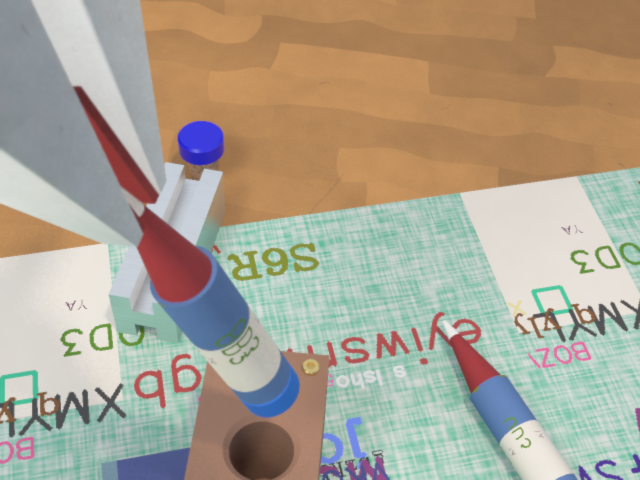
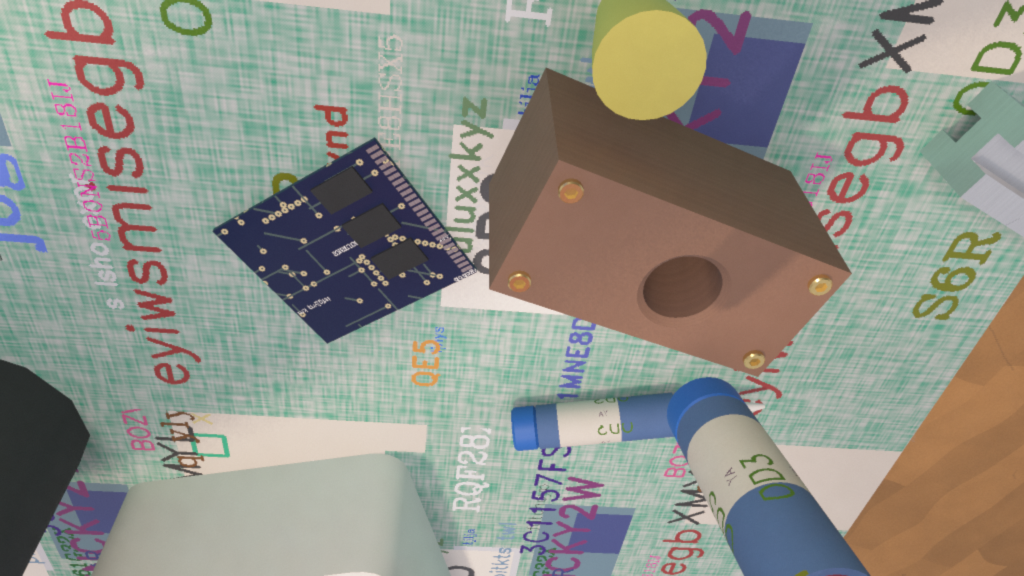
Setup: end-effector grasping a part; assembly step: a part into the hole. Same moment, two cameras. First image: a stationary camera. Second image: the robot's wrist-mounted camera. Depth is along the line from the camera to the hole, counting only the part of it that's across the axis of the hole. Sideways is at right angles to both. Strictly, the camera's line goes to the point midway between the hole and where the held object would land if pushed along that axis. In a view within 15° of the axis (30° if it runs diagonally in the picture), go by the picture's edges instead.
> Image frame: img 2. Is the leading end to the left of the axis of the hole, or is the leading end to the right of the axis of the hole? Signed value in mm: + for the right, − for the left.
-3.4

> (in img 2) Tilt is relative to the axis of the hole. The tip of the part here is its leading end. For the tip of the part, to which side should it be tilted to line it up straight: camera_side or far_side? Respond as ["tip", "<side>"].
["tip", "camera_side"]

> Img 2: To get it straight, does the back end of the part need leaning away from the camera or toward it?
Away from the camera

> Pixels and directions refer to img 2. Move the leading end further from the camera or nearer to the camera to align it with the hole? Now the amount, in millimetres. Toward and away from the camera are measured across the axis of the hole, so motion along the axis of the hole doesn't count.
1.8 mm nearer

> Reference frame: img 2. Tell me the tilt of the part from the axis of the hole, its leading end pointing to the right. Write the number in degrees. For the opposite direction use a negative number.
-9
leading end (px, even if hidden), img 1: (272, 391)
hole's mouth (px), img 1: (261, 447)
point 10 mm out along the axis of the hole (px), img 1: (260, 431)
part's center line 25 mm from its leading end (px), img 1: (238, 347)
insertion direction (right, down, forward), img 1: [-0.03, 0.64, 0.77]
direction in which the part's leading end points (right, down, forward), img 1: [0.29, 0.56, 0.78]
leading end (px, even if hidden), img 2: (702, 408)
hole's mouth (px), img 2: (684, 292)
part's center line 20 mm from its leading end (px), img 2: (734, 461)
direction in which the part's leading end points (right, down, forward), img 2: [-0.07, -0.35, 0.94]
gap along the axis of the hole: 34.6 mm
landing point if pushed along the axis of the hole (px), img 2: (671, 301)
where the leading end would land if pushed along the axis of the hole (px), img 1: (273, 452)

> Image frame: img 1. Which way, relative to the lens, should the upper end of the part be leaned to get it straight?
Away from the lens

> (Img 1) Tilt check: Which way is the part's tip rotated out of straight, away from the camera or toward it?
The tip is rotated 3° away from the camera.
